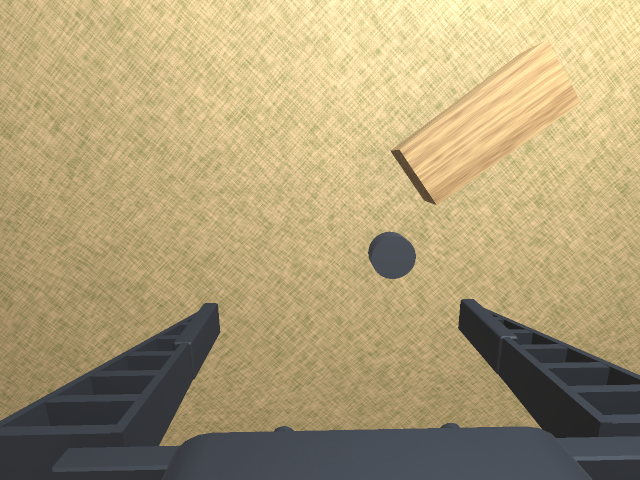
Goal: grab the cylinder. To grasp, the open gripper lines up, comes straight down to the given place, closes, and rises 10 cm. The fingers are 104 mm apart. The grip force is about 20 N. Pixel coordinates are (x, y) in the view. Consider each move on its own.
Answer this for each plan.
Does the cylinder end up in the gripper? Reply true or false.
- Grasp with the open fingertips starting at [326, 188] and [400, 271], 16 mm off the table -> false
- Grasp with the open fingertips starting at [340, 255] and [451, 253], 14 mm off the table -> true
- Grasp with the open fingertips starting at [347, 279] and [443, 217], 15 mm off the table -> true
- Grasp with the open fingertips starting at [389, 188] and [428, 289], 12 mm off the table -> false
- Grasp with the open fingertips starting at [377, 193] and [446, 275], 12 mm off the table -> false
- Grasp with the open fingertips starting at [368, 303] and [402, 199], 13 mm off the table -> true
